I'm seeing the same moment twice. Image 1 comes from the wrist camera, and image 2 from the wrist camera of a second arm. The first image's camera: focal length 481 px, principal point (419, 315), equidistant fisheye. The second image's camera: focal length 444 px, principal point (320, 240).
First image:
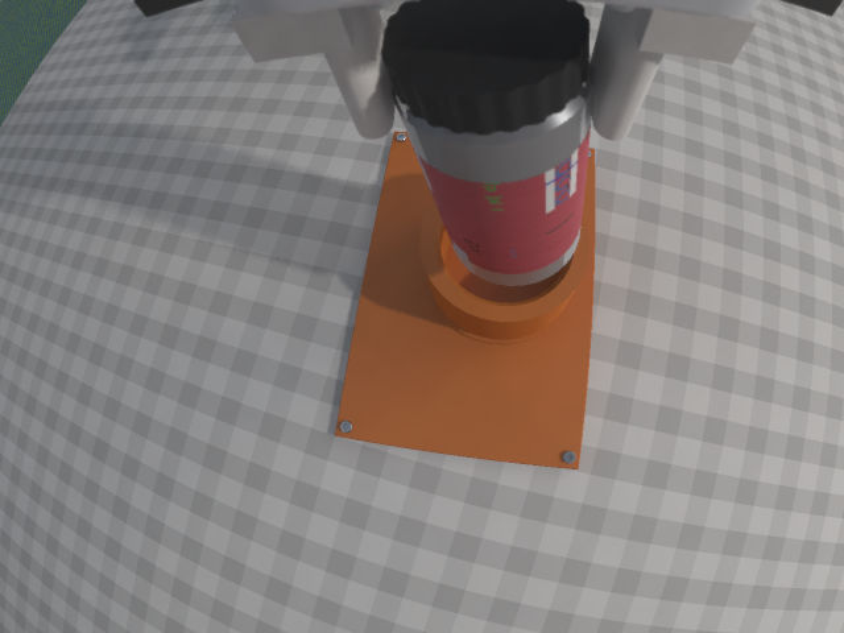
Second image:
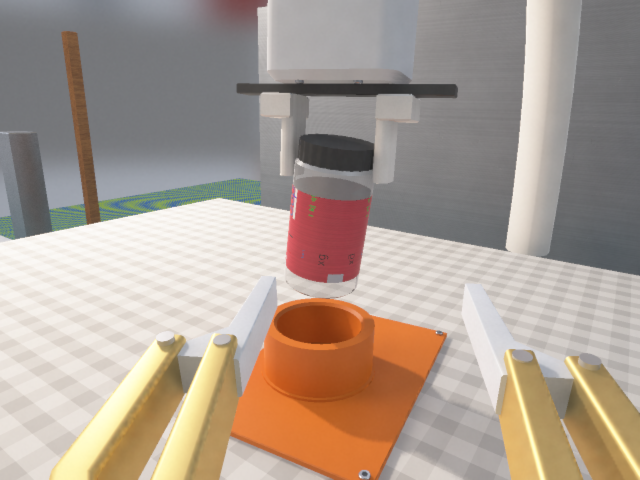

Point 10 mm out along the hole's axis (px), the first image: (506, 228)
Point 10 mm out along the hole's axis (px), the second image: (319, 307)
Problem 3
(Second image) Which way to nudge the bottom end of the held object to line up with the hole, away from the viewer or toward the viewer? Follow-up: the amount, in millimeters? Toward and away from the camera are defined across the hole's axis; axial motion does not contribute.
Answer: Toward, 7.6 mm
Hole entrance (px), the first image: (505, 238)
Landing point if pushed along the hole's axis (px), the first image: (511, 253)
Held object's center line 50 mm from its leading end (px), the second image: (329, 211)
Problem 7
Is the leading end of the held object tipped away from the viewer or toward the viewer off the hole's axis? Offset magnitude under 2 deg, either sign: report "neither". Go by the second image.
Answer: Away
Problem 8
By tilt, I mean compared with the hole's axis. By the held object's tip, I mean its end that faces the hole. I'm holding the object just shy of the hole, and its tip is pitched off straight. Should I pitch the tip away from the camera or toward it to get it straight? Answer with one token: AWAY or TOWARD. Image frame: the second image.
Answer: TOWARD
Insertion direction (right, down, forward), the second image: [-0.02, 0.96, 0.29]
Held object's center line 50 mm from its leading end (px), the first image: (503, 144)
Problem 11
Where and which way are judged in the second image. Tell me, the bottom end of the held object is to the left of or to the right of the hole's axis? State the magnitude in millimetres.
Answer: Right, 0.2 mm
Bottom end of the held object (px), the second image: (320, 281)
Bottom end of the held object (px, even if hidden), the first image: (515, 227)
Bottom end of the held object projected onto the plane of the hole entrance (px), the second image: (319, 315)
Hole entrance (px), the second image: (319, 320)
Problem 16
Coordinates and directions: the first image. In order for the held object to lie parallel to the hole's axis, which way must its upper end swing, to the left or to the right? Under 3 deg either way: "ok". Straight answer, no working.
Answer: Right
